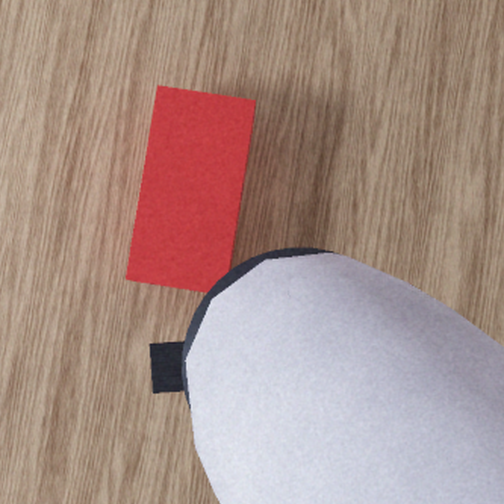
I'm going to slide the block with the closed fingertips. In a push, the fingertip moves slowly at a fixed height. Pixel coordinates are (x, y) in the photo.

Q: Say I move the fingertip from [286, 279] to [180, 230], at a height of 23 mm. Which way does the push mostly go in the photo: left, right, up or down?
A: left

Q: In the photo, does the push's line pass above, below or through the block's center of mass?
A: Below it

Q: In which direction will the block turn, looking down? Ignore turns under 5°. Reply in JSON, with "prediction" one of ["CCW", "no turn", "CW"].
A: {"prediction": "CW"}
